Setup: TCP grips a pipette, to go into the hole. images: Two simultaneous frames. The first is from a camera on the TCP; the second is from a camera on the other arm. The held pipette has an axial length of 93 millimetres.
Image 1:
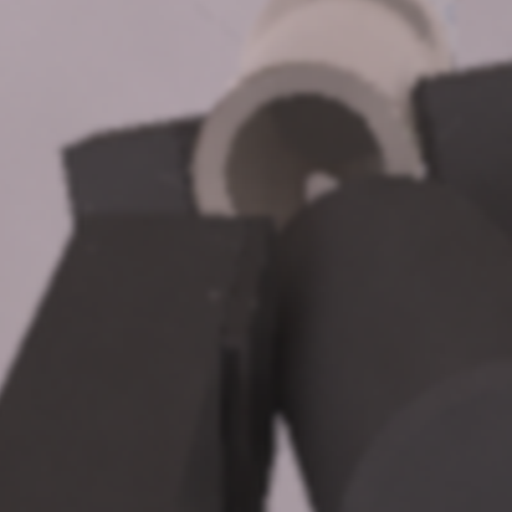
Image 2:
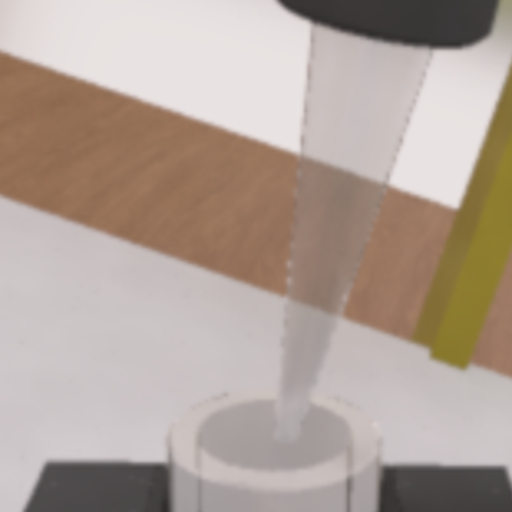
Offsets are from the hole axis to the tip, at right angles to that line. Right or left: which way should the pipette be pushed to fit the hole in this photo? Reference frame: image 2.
It should be pushed to the left.
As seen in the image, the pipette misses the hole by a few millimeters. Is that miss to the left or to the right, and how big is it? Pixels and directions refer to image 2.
To the right, 1.1 mm
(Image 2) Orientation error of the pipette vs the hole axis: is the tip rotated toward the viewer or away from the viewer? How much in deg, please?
away, 2°
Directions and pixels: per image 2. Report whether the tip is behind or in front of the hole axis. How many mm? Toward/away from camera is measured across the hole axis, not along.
in front, 1.4 mm
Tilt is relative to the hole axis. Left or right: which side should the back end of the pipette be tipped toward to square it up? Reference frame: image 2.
Left
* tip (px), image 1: [318, 186]
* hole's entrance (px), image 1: [304, 173]
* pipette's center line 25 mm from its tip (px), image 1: [353, 247]
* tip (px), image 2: [285, 436]
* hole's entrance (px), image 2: [274, 433]
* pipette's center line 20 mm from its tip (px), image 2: [325, 251]
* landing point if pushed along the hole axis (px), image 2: [285, 440]
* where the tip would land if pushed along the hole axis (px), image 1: [318, 185]
